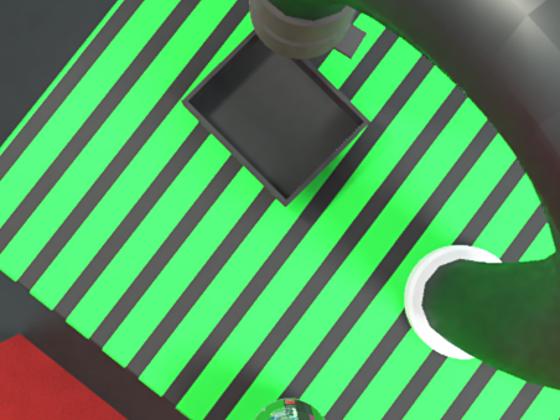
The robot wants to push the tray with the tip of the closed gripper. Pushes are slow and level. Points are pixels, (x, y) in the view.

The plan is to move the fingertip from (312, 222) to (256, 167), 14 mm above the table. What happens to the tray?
It slides, and turns clockwise by about 25° (seen from above).
